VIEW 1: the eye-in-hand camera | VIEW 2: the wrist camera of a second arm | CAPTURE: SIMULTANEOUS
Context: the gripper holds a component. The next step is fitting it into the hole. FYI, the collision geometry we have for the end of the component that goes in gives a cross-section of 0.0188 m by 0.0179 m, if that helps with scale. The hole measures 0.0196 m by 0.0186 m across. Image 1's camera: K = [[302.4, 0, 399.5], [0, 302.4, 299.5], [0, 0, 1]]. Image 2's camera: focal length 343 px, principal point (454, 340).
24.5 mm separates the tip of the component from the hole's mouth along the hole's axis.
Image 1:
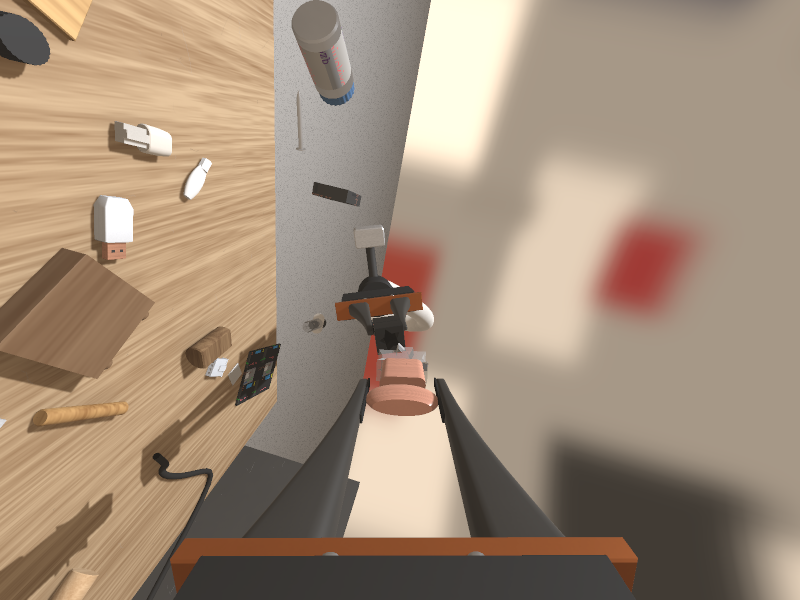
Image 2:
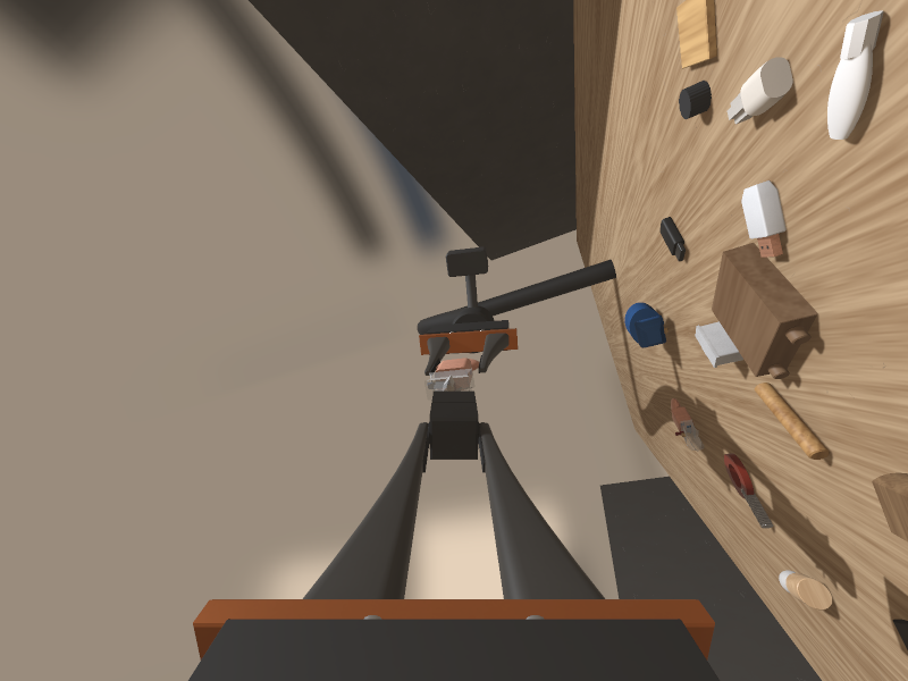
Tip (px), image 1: (401, 352)
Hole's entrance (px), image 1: (390, 340)
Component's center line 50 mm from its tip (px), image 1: (402, 383)
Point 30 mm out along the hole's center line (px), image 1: (394, 353)
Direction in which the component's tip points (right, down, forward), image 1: [0.00, -0.20, 0.98]
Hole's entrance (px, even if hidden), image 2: (453, 409)
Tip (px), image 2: (444, 397)
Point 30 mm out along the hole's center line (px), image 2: (453, 390)
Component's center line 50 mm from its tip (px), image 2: (454, 373)
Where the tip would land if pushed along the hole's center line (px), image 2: (443, 412)
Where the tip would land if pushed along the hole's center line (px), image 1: (397, 341)
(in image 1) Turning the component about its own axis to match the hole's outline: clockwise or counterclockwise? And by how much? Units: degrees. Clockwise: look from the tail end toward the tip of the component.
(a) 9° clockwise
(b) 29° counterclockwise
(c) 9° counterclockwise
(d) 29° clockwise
c
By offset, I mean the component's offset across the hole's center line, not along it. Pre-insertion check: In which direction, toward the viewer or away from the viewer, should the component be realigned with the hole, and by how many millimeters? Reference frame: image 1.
Toward the viewer, 3.6 mm
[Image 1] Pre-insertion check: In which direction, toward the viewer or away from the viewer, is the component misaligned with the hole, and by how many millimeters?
Away from the viewer, 3.6 mm
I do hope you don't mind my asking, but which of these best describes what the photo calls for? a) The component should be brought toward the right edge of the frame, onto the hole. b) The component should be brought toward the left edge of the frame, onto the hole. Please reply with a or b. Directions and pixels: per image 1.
b
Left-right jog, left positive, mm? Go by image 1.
5.5 mm
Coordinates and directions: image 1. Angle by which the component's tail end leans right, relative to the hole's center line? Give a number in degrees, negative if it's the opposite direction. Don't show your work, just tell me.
-8
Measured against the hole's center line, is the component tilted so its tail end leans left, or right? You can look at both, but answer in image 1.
Left
